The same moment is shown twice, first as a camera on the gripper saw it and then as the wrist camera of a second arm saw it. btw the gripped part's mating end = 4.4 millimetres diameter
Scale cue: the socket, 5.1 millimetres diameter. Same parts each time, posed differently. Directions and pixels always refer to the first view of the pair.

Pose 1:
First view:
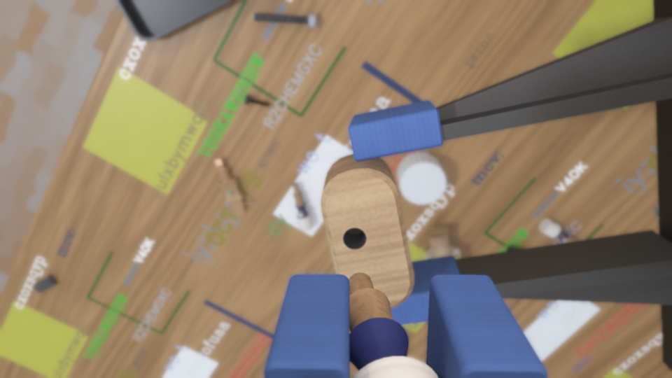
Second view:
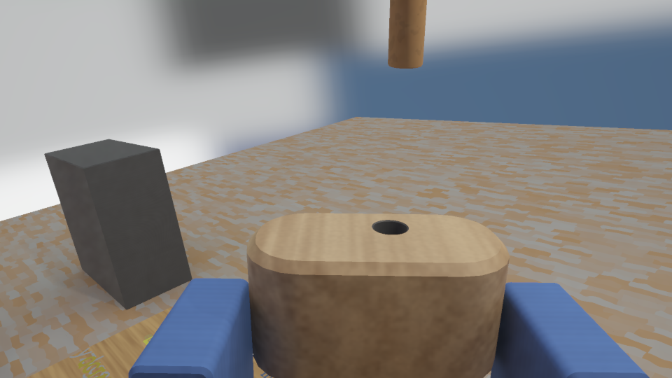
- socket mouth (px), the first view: x=354, y=238
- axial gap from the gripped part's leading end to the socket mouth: 23.0 mm

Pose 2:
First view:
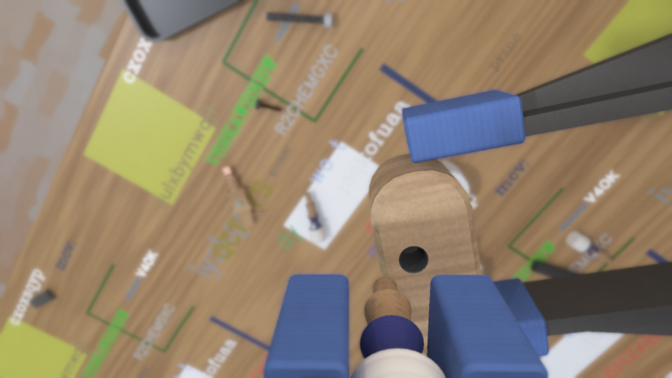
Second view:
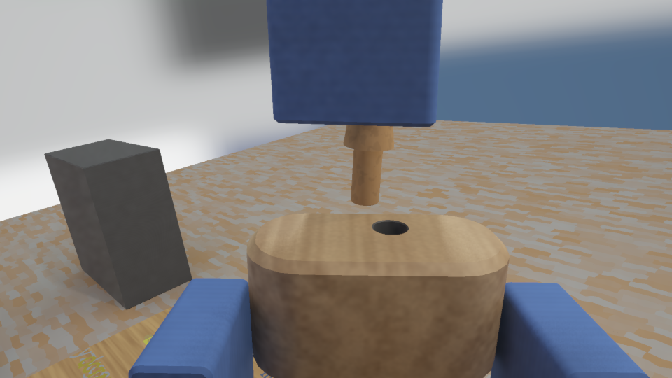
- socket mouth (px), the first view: x=413, y=259
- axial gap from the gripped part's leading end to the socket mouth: 1.8 mm

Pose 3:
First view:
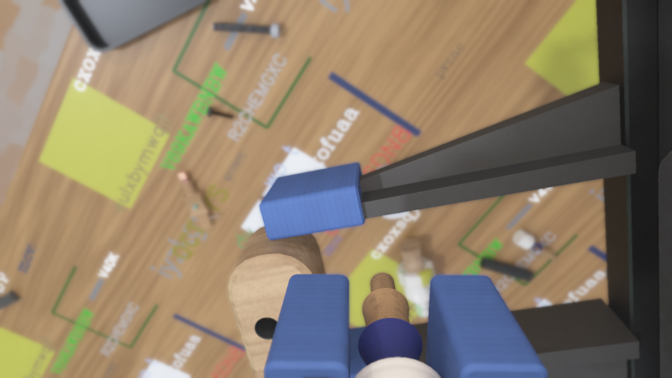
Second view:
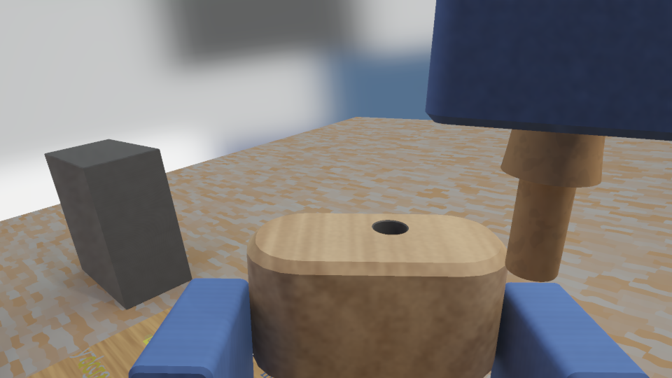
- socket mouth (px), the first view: x=267, y=328
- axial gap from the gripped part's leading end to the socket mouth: 7.2 mm

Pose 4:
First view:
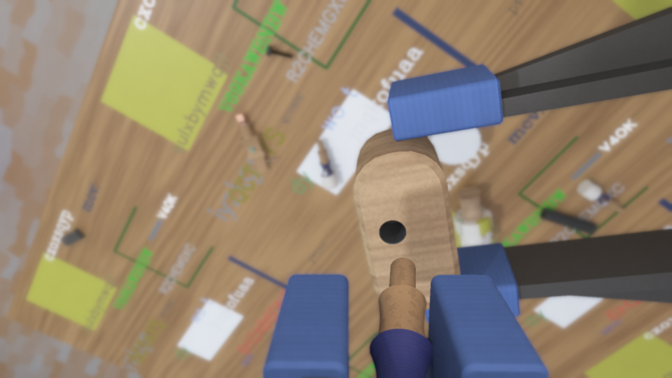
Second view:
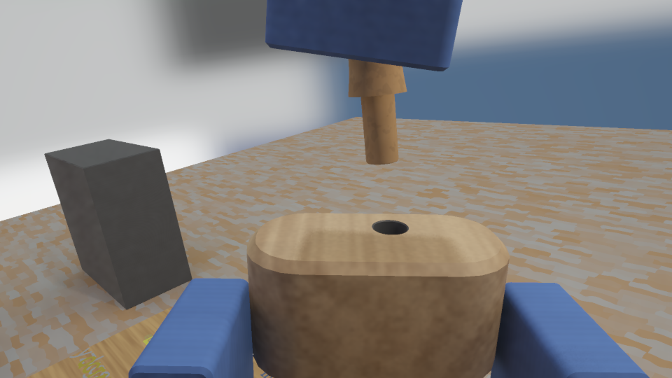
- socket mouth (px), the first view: x=392, y=232
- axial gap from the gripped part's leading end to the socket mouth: 10.4 mm

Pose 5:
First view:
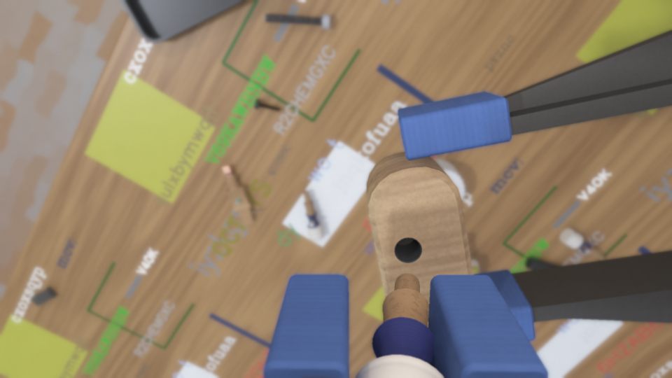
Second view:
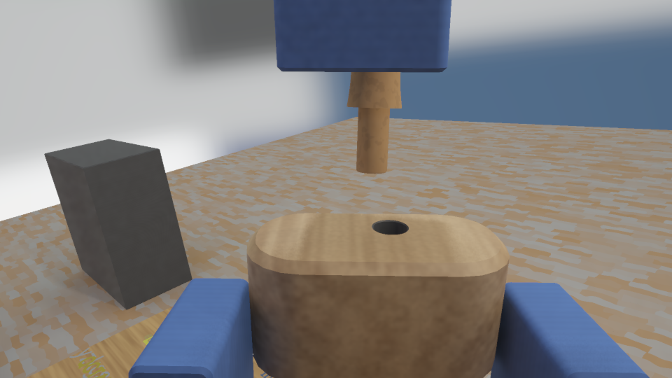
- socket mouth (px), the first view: x=408, y=250
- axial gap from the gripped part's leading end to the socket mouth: 8.0 mm

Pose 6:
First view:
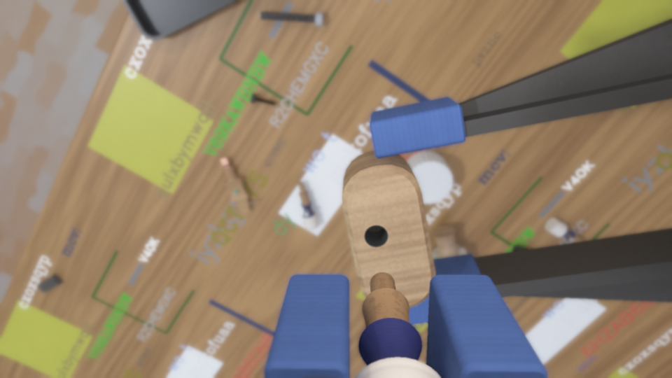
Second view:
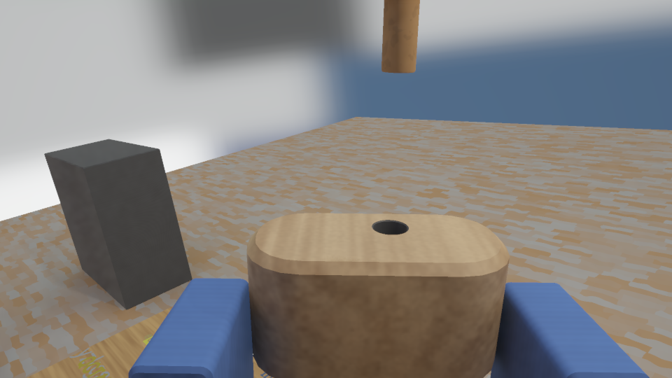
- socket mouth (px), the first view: x=376, y=236
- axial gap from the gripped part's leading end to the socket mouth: 22.2 mm
